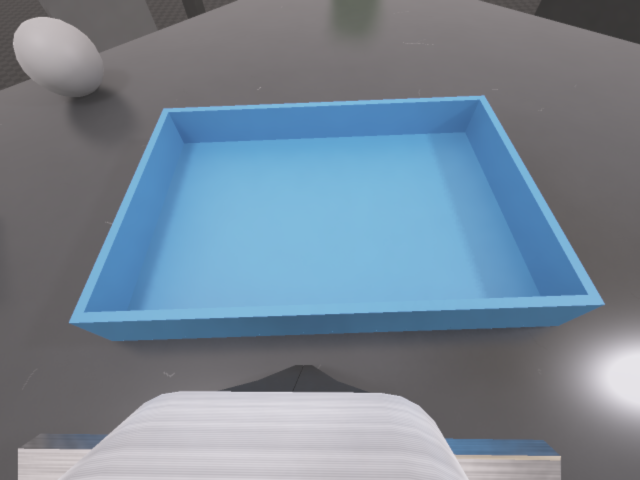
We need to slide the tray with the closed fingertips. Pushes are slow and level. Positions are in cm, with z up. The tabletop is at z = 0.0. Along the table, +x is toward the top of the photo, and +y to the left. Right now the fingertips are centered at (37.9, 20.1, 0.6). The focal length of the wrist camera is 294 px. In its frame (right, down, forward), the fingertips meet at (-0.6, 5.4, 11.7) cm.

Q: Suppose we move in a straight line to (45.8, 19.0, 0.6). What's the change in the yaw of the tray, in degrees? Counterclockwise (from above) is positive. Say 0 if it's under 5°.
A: 0
